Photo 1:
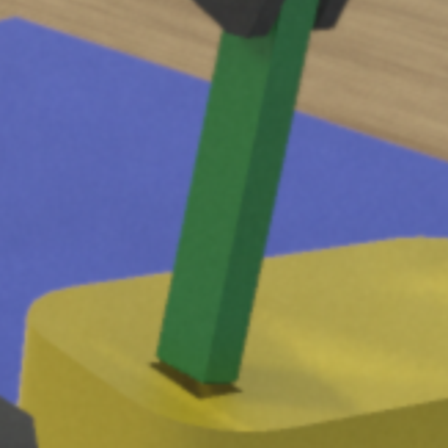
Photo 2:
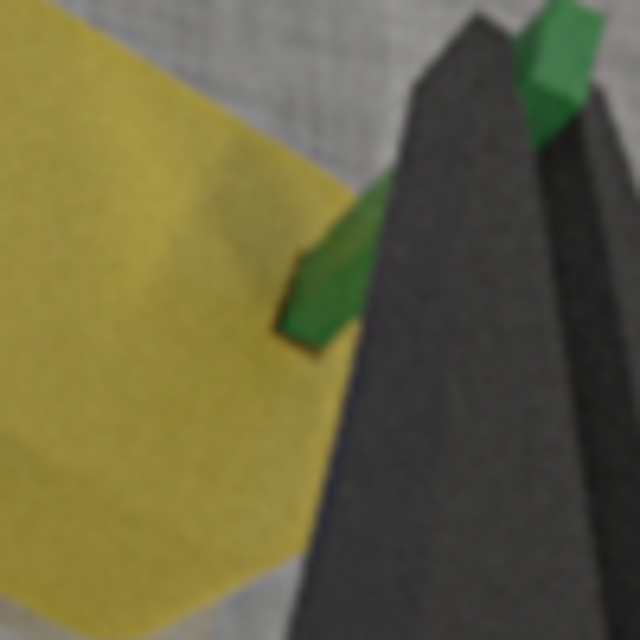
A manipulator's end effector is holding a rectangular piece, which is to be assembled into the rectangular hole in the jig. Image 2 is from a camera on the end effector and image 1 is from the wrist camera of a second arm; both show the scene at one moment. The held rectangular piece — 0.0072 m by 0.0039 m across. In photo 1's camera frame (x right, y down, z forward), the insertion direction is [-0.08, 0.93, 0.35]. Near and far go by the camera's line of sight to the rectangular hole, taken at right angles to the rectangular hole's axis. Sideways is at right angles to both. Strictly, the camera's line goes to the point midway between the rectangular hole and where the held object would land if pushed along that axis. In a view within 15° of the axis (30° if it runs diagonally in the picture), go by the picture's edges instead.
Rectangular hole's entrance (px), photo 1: (194, 377)
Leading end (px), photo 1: (195, 371)
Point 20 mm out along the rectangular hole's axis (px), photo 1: (220, 166)
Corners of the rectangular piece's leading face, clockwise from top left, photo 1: (154, 358), (188, 358), (237, 384), (203, 384)
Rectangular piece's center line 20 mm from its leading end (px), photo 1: (240, 154)
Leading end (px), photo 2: (313, 301)
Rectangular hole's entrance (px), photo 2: (310, 304)
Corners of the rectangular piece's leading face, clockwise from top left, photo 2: (305, 252), (348, 273), (323, 352), (278, 331)
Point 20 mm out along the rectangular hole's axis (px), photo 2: (450, 208)
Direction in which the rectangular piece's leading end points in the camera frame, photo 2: [-0.39, 0.51, 0.77]
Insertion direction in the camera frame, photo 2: [-0.53, 0.48, 0.70]
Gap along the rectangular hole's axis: 0.6 mm
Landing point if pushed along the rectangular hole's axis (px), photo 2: (309, 304)
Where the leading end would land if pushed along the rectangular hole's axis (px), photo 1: (194, 377)

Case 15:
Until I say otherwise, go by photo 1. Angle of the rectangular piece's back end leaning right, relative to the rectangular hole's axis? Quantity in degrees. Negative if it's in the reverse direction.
4

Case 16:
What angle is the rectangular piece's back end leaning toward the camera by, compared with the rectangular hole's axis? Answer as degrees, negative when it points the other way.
-8

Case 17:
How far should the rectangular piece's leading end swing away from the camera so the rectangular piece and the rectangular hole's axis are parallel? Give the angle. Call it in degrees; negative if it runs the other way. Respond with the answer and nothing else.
8
